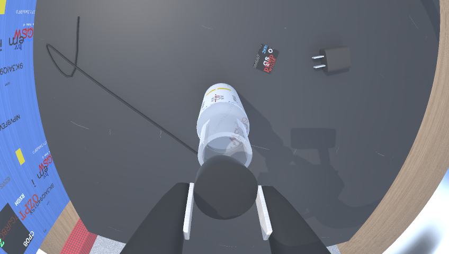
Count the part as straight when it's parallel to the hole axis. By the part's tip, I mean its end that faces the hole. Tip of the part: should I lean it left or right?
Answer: Right.
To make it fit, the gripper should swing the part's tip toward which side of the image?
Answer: Right
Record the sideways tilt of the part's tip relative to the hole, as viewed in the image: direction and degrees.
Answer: Left, 6°
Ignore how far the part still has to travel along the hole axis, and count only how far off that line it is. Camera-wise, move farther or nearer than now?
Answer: Nearer
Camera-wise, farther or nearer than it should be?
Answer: Farther
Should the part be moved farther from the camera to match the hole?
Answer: No
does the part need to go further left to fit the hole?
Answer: no
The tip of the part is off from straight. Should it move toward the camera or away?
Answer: toward
